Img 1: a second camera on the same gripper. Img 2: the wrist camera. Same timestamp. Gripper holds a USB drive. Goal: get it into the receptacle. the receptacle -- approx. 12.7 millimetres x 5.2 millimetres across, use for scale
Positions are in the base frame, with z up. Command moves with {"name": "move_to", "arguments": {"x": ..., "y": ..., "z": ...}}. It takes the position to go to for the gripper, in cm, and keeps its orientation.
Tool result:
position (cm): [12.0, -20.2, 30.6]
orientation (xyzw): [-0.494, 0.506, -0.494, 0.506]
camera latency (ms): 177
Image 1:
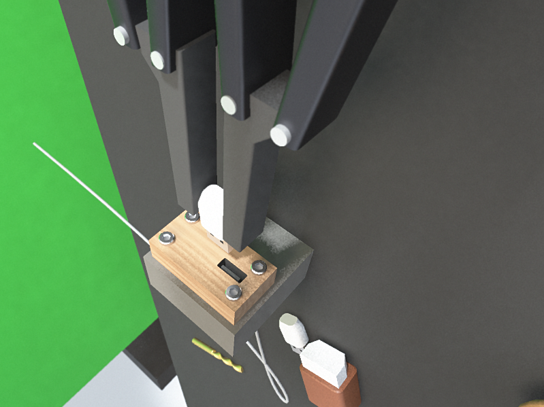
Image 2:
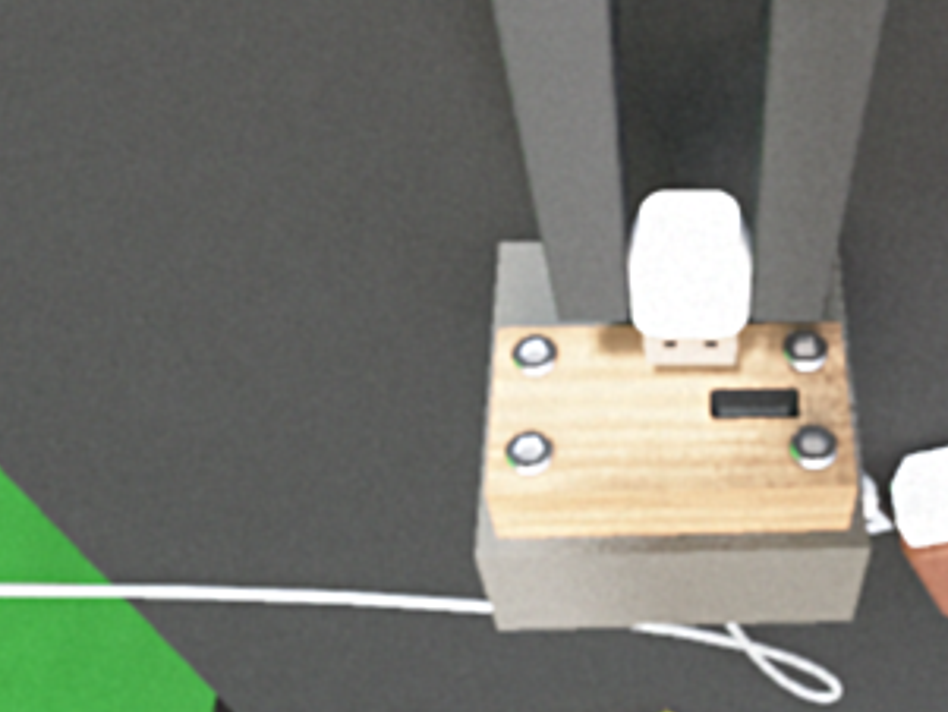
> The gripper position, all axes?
[12.0, -20.2, 30.6]

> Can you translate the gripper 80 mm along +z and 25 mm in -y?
{"name": "move_to", "arguments": {"x": 12.0, "y": -22.7, "z": 38.6}}

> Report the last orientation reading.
[-0.494, 0.506, -0.494, 0.506]
